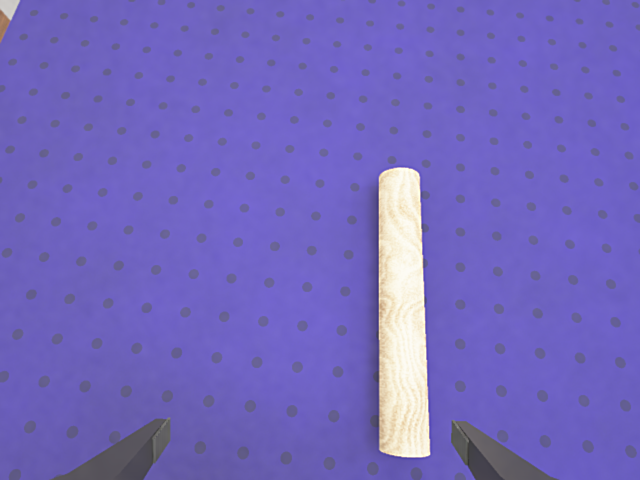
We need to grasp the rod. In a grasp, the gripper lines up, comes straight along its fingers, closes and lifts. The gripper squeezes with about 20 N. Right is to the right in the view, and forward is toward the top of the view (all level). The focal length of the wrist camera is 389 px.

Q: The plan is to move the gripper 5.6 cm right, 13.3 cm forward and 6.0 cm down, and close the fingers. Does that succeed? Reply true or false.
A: false

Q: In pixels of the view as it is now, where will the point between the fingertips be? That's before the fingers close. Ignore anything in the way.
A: (402, 180)

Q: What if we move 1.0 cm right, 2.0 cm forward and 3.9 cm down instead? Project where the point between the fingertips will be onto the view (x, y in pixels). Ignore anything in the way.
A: (331, 370)

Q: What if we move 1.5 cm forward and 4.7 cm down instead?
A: (312, 382)

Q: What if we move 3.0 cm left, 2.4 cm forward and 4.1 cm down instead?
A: (251, 362)

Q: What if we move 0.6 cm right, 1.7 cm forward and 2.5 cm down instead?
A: (325, 378)
